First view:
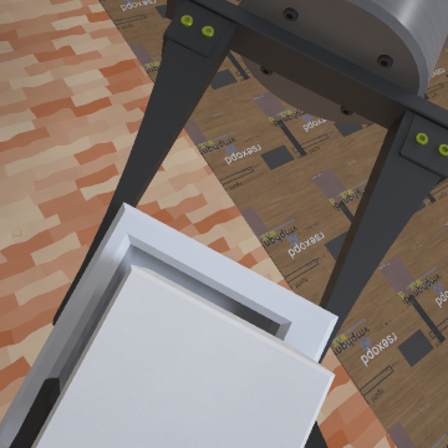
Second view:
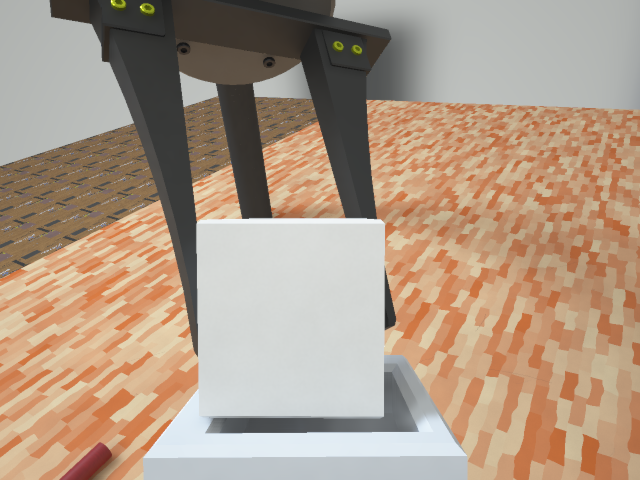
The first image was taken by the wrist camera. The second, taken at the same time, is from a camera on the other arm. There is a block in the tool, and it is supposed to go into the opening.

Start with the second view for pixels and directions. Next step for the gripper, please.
Move the block 0.006 m right and 0.002 m closer to the camera. Then slide it straight in.
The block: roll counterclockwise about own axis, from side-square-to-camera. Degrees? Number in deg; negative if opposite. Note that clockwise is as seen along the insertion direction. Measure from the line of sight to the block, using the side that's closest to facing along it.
-3.5
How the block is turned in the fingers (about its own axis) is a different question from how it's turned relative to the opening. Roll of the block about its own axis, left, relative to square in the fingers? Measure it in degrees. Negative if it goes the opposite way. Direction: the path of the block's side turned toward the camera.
27.7
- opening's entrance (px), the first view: (163, 364)
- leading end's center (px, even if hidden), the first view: (182, 384)
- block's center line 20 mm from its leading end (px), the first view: (180, 401)
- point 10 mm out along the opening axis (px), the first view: (161, 372)
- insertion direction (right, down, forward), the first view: [-0.02, 0.20, 0.98]
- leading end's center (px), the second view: (296, 385)
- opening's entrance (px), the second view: (319, 391)
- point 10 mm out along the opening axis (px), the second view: (319, 353)
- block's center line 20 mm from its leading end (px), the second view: (296, 310)
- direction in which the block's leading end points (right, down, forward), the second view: [0.00, 1.00, 0.05]
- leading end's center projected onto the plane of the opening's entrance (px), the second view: (296, 389)
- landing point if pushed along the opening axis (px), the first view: (182, 383)
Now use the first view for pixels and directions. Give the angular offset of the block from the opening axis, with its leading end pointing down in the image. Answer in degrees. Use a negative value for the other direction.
1.9
